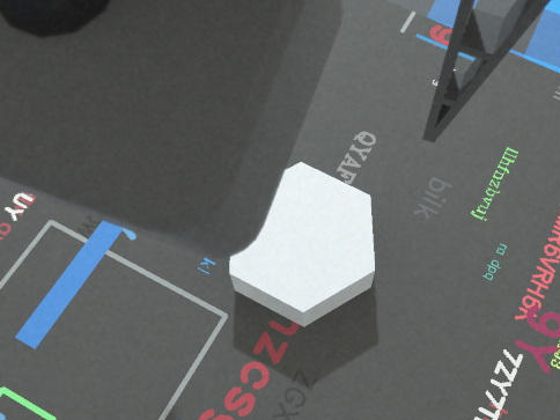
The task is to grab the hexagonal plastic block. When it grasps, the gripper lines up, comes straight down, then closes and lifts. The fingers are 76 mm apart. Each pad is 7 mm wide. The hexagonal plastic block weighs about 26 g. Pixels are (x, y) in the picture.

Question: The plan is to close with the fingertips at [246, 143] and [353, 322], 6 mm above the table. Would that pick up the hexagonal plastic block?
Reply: Yes
